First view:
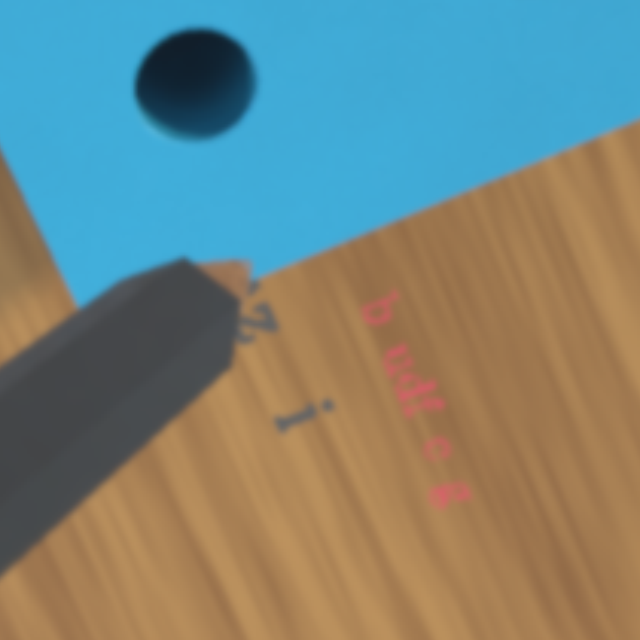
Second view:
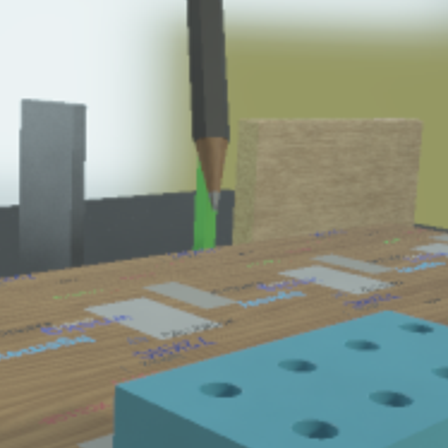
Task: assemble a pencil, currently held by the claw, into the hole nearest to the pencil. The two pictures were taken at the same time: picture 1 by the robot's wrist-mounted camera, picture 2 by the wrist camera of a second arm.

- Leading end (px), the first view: (247, 265)
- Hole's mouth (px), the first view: (194, 86)
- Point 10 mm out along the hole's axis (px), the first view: (203, 107)
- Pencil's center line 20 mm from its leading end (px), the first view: (169, 327)
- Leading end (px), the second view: (214, 210)
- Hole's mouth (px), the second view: (220, 389)
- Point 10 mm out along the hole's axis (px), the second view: (222, 353)
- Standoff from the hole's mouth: 49.2 mm
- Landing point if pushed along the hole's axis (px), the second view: (205, 390)
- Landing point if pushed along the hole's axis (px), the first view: (196, 129)
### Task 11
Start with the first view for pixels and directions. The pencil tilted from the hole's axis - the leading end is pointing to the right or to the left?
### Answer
Right
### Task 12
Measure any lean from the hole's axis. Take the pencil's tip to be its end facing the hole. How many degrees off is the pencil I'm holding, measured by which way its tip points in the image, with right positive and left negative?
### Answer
21°
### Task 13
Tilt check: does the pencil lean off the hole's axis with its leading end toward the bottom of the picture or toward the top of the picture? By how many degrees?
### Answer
0°
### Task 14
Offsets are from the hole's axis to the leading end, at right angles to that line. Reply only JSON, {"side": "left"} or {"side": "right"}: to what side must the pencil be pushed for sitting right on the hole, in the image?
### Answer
{"side": "left"}
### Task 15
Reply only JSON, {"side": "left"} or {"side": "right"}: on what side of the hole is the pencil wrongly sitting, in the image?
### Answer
{"side": "right"}
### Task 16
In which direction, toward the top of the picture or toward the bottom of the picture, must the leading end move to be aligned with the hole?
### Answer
Up
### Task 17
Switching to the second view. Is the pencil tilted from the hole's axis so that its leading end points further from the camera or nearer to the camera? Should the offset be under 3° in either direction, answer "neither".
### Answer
Nearer
